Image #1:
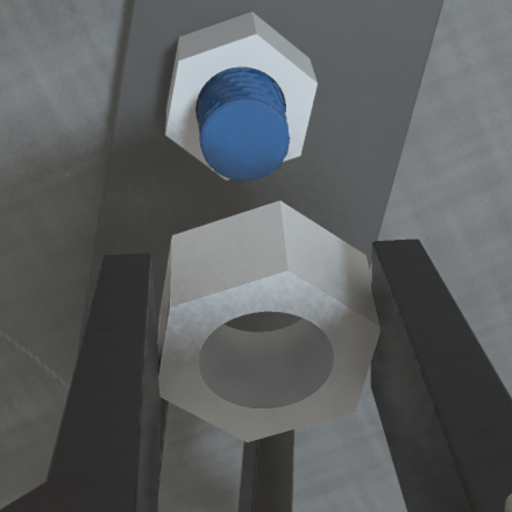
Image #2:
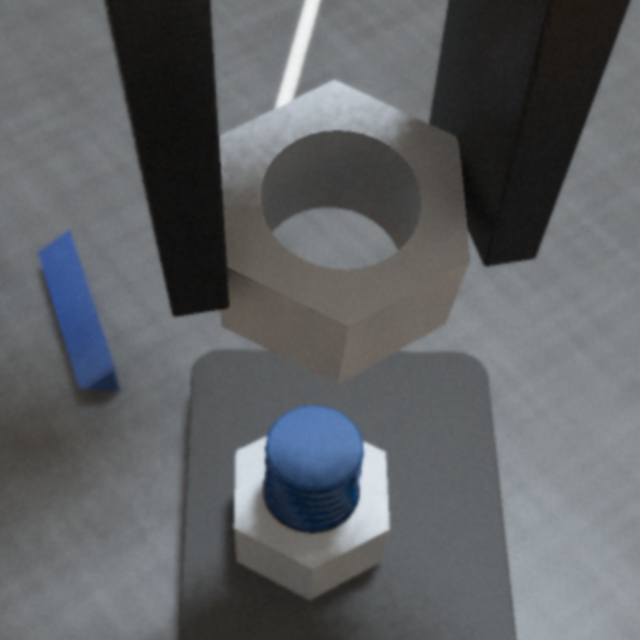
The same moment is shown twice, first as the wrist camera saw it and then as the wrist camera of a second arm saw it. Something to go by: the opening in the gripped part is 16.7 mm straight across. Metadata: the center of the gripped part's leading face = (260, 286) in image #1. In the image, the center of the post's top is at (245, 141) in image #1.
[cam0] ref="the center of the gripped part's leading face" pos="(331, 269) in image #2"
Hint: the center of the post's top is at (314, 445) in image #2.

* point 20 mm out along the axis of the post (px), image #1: (251, 196)
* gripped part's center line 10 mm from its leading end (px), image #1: (264, 340)
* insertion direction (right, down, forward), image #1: [-0.03, -0.39, 0.92]
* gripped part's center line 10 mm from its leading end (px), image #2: (338, 218)
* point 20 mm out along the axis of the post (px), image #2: (320, 370)
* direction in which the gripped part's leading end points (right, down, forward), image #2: [-0.05, 0.28, 0.96]
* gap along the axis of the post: 43 mm
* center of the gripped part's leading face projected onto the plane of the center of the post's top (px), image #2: (316, 455)
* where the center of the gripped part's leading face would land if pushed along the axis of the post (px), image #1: (243, 151)

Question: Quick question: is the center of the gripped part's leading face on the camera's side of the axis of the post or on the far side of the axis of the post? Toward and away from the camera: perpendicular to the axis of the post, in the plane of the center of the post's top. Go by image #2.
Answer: camera's side

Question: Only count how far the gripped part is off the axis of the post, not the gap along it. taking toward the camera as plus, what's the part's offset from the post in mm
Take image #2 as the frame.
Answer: +2 mm

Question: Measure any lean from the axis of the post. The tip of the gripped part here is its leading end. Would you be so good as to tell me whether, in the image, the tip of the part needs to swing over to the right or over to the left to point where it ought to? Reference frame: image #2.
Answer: It needs to swing 2° over to the right.

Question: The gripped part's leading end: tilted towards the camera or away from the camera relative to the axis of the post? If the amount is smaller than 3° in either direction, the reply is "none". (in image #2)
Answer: away

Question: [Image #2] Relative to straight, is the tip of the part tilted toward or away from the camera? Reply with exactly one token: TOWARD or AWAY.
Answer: AWAY
